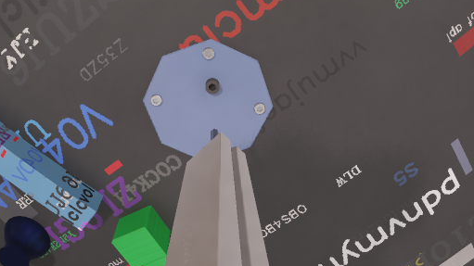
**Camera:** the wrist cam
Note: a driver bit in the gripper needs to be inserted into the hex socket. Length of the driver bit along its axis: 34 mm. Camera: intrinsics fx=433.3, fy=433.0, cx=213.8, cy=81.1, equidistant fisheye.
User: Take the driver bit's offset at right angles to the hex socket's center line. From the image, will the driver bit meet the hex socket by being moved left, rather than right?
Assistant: Yes
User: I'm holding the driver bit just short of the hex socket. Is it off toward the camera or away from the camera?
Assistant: It's off away from the camera.
